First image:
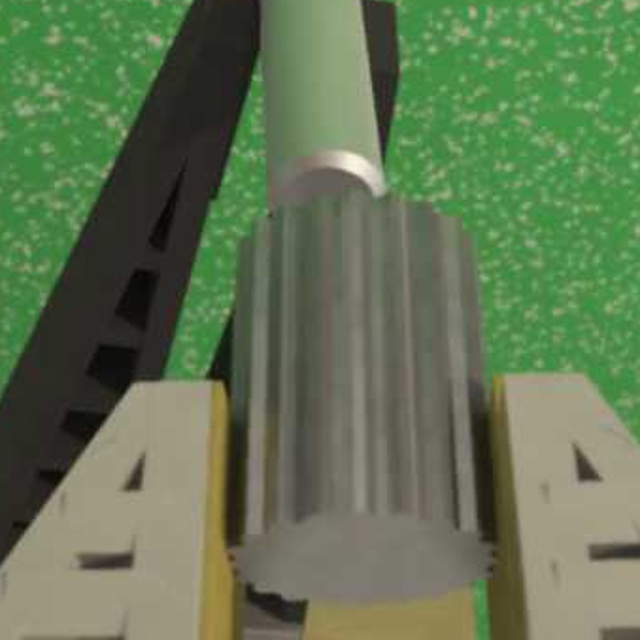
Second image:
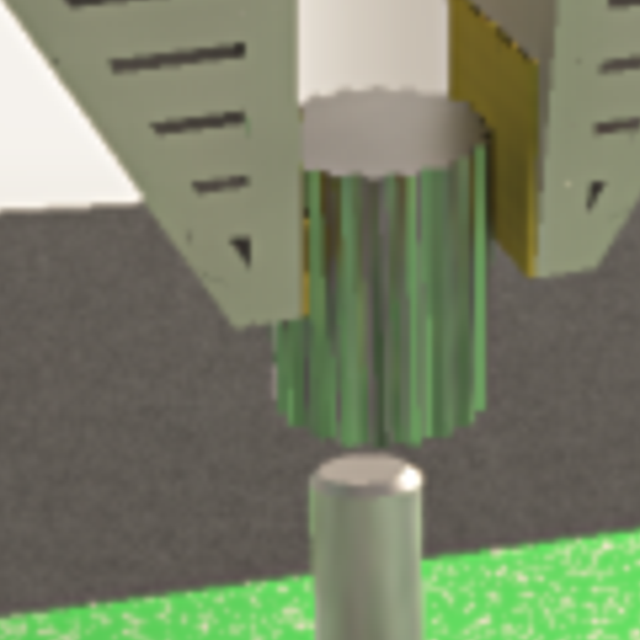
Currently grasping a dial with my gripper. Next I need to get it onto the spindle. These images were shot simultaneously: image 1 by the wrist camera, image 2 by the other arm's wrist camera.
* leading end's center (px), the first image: [356, 258]
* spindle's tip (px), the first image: [326, 203]
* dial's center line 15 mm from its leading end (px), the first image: [360, 467]
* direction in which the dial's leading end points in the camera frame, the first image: [-0.01, -0.82, 0.57]
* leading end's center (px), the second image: [382, 392]
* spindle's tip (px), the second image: [363, 469]
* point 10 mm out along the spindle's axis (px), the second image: [359, 341]
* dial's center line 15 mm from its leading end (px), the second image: [377, 209]
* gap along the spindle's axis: 6 mm
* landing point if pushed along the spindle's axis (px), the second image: [385, 465]
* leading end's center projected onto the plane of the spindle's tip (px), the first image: [350, 199]

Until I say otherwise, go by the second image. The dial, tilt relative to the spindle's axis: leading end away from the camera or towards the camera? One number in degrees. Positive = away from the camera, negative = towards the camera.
13

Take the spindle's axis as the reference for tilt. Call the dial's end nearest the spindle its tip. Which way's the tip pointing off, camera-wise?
Away from the camera.

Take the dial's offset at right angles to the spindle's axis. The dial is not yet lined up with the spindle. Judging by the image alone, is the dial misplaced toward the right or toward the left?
Toward the right

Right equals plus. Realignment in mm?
-2 mm

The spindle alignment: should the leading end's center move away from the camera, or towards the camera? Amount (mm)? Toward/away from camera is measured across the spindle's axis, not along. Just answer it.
1 mm towards

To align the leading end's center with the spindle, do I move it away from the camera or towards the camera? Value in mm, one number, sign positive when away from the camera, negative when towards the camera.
-1

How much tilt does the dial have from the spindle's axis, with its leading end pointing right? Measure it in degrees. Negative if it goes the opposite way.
0

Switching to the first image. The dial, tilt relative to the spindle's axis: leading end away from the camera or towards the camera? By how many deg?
13 degrees towards

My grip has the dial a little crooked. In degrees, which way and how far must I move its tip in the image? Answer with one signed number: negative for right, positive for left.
4°

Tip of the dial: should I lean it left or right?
Left.
